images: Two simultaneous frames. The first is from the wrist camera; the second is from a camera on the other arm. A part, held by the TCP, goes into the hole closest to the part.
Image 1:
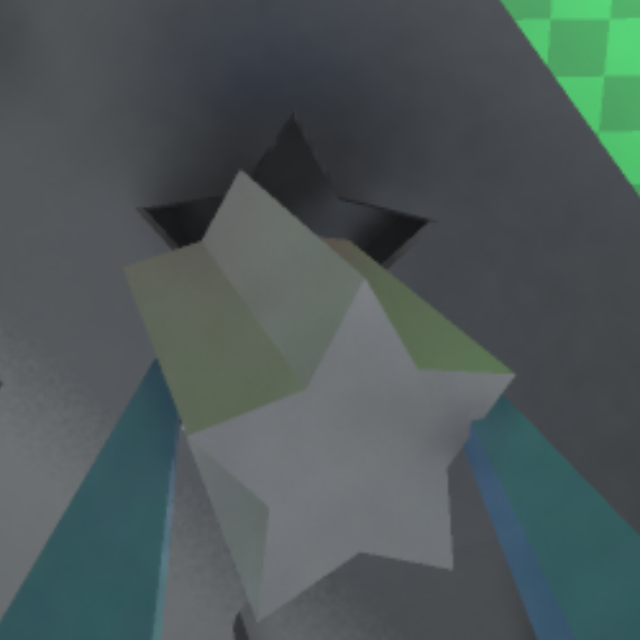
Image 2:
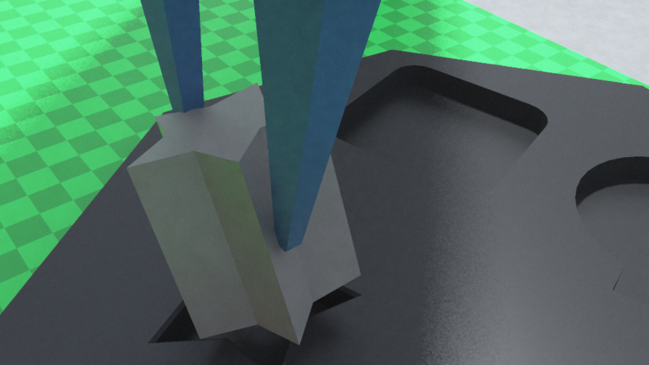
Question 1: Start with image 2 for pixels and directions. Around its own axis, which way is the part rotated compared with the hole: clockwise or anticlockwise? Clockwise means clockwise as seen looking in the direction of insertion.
anticlockwise
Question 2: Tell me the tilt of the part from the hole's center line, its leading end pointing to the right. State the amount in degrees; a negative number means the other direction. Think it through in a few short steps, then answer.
Leading end at (275, 290)
30 mm back along its center line: (243, 195)
If it were straight, that would be at (273, 205)
The difference has a component of 29.5 px to the left
At about 4.25 px/mm, that's 29.5 / 4.25 = 6.9 mm
Its tail end leans asin(6.9 / 30) = 13° that way, so its leading end points to the right
Answer: 13
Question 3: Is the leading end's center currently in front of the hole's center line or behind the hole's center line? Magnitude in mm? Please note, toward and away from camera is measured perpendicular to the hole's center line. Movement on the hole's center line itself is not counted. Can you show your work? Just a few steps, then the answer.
Image 2: leading end at (275, 290), hole at (251, 291)
Image 1: leading end at (240, 289), hole at (285, 260)
Let g be the gap along the axis, d the offset away from image 2's camera, and s the offset to the right in image 2
s ≈ 6.4 mm
In image 2 it looks -0.2 mm out along the axis: 0.66 g + 0.76 d - 0.02 s = -0.2
In image 1 it looks -8.9 mm across the axis (right is positive): 0.76 d - 0.65 s = -8.9
Solving: g = 7.1 mm, d = -6.2 mm
Answer: in front, 6.2 mm
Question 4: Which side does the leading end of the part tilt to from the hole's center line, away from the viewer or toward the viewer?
toward
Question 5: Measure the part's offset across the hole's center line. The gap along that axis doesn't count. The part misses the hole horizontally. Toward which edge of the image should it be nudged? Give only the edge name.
left
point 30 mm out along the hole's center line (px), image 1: (299, 355)
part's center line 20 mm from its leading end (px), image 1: (278, 342)
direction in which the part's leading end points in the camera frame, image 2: [0.22, 0.85, 0.48]
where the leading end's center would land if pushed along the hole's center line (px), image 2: (276, 308)
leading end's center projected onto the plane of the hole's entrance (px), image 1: (240, 270)
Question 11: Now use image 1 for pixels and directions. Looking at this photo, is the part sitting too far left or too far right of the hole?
It's sitting too far left.
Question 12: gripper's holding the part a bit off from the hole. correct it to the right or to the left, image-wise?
to the right
